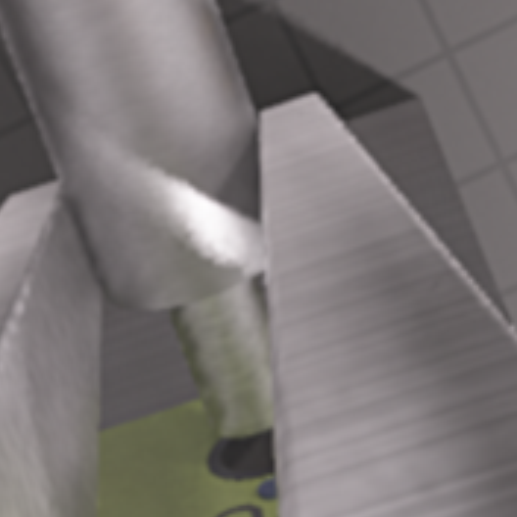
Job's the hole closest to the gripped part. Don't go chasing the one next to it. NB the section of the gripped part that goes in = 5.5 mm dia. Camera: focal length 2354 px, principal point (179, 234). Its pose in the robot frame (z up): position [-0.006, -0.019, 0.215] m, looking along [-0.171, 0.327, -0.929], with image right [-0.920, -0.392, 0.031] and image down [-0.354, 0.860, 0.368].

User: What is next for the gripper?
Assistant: It's lined up and straight, so guide it straight in.
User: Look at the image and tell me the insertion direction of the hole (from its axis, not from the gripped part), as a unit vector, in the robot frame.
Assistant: [-0.67, 0.74, 0.00]
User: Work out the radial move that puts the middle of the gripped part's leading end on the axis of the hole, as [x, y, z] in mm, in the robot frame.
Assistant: [0.0, 0.0, -0.1]
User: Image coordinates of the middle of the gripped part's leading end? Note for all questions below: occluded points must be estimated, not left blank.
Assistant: (260, 423)
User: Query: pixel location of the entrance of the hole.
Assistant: (269, 444)
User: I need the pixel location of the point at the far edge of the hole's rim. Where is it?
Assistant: (261, 423)
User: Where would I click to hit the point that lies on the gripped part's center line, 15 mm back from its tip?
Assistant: (176, 197)
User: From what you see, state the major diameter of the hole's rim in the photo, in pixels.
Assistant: 103
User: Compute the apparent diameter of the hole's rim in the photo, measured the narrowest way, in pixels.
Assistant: 46
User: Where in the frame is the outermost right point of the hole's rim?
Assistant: (317, 426)
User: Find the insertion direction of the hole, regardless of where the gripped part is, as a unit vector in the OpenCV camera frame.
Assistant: [0.33, 0.87, 0.36]
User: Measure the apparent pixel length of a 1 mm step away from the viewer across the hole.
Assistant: 7.6
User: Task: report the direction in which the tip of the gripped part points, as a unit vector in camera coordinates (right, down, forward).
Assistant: [0.33, 0.87, 0.36]
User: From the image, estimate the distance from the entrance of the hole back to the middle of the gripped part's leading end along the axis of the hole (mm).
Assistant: 2
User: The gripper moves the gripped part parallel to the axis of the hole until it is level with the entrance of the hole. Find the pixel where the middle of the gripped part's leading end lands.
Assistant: (268, 445)
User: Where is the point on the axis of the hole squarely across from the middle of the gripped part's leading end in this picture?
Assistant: (260, 422)
